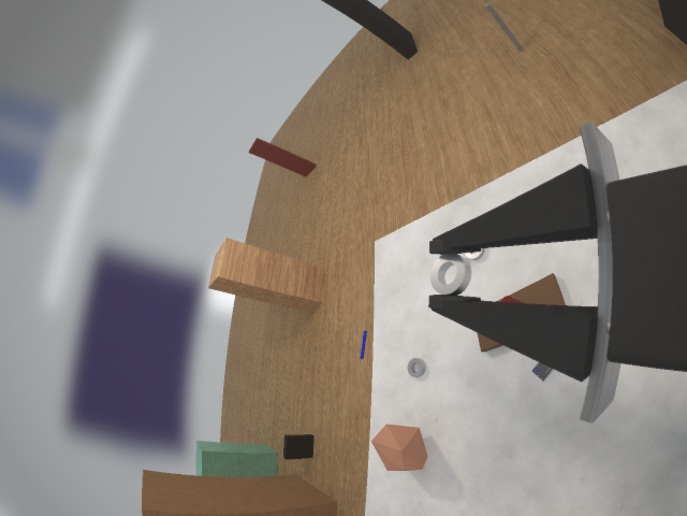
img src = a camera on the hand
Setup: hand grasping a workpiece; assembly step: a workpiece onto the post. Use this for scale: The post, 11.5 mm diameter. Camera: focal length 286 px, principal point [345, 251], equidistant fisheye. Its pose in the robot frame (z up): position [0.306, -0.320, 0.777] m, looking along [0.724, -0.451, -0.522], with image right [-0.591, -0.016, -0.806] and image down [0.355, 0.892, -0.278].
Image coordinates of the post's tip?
[506, 302]
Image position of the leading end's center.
[454, 275]
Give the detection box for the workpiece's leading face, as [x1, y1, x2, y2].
[437, 255, 471, 296]
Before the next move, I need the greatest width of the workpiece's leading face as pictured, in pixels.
42 px
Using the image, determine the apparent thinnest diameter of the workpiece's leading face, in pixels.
33 px
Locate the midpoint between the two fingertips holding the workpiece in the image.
[437, 274]
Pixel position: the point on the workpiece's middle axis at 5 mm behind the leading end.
[449, 274]
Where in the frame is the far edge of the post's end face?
[501, 300]
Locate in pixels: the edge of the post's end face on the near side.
[511, 304]
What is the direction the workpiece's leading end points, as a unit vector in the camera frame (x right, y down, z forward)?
[0.81, 0.28, 0.52]
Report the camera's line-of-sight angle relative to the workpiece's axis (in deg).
36 degrees
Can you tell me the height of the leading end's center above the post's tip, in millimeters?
80.6 mm
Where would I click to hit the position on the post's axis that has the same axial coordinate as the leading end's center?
[453, 282]
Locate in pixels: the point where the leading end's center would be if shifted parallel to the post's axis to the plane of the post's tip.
[507, 297]
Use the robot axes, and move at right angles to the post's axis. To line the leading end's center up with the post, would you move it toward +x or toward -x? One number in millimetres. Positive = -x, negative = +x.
-1.3
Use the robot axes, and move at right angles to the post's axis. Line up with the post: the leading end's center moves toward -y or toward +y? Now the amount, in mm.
+y, 3.6 mm
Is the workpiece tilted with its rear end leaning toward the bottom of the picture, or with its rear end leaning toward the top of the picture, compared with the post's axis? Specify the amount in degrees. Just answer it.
0 degrees
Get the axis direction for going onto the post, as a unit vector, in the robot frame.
[0.00, 0.00, -1.00]
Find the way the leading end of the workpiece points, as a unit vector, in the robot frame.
[0.00, 0.00, -1.00]
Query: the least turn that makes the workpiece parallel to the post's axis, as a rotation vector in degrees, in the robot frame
[0, 0, 0]
